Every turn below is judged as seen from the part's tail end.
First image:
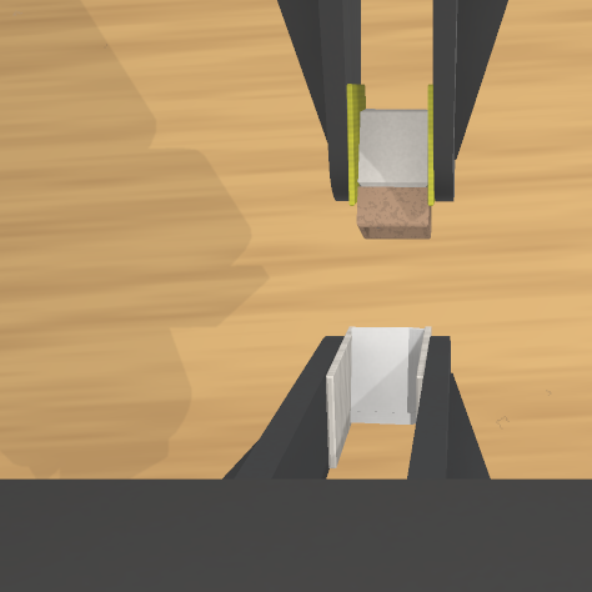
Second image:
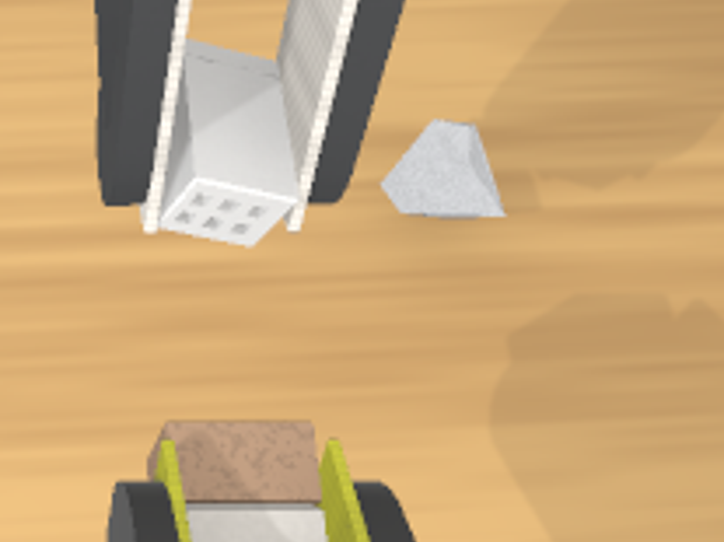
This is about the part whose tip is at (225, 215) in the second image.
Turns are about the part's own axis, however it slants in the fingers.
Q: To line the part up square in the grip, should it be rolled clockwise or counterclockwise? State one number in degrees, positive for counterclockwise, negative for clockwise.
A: -18
